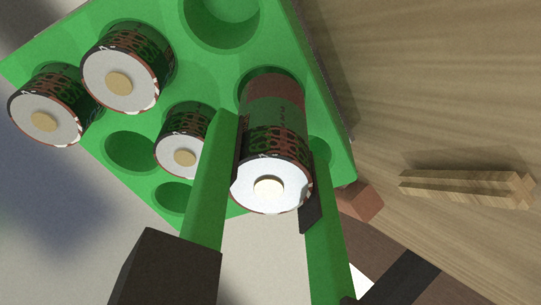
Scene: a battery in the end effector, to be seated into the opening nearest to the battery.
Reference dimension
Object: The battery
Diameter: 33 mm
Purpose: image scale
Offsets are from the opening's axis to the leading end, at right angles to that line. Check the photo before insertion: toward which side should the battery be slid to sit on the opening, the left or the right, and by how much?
The left, 1.8 mm
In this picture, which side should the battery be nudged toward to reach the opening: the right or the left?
It should be nudged toward the left.
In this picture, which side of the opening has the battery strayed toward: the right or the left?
It has strayed toward the right.
